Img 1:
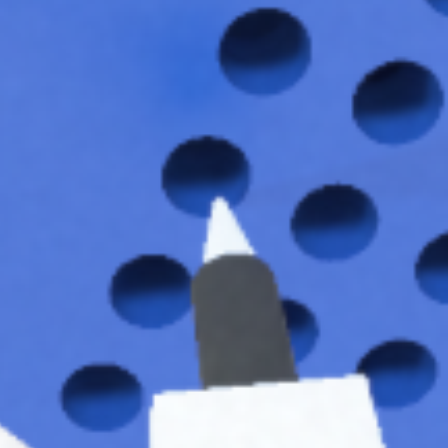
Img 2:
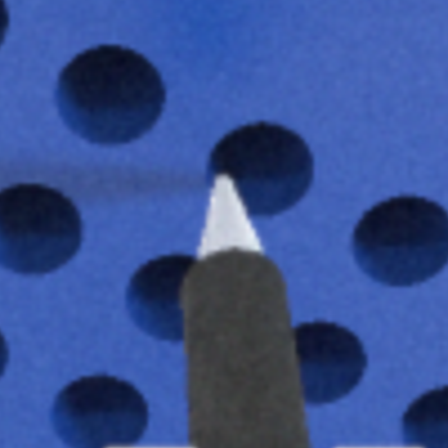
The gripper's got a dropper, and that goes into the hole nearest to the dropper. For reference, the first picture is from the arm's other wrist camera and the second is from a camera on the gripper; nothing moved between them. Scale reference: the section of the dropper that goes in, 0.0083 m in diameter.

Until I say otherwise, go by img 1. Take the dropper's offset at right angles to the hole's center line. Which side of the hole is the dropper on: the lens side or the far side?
the far side

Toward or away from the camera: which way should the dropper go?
Toward the camera

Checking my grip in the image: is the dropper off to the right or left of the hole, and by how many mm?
Right, 1.2 mm

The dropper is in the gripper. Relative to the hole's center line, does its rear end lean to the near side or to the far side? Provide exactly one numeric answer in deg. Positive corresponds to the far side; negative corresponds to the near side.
0.0

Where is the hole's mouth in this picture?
[206, 177]

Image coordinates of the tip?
[219, 204]

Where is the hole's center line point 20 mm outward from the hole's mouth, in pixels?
[217, 246]

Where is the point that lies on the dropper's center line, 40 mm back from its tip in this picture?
[246, 364]

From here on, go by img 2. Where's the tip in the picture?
[222, 182]

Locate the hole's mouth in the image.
[260, 170]

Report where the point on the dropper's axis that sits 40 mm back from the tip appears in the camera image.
[243, 387]

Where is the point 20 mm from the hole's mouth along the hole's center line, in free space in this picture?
[273, 261]

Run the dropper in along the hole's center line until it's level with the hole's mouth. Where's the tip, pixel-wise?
[222, 181]

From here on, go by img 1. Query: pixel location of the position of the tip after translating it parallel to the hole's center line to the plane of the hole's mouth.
[219, 203]
